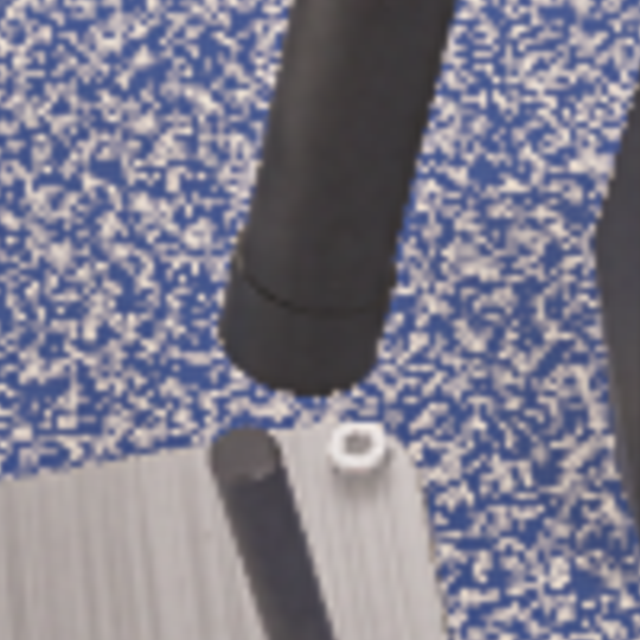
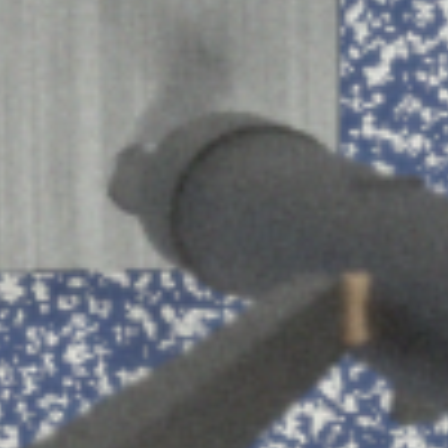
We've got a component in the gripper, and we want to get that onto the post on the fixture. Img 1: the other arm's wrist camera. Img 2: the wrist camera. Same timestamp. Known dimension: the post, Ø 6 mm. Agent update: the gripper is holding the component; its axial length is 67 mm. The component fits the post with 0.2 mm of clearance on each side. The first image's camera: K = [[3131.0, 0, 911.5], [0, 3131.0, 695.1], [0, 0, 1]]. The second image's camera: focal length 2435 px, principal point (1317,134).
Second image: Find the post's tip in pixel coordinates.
(146,182)
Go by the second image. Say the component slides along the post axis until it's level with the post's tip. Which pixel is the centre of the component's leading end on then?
(237,166)
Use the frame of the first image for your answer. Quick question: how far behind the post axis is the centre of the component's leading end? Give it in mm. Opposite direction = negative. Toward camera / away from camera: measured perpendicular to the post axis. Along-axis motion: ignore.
0.6
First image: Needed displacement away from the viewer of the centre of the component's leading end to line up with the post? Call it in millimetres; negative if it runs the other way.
-0.6
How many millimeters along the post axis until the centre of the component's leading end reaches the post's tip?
10.2 mm
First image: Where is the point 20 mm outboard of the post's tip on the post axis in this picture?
(192,286)
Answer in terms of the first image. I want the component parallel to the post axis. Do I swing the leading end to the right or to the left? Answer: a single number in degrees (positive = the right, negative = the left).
20
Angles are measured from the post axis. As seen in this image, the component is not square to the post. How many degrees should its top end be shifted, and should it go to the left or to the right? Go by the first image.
20 degrees, to the left
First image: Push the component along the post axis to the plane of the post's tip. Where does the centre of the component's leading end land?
(320,424)
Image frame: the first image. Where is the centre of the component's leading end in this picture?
(297,343)
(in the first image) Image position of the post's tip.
(242,450)
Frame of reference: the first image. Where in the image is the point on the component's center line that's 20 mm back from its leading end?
(341,149)
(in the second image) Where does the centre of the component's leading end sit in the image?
(227,194)
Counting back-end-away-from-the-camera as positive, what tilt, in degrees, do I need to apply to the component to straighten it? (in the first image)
-2 degrees
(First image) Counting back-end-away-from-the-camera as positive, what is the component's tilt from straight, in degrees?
2 degrees
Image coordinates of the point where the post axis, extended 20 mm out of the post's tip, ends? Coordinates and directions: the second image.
(114,242)
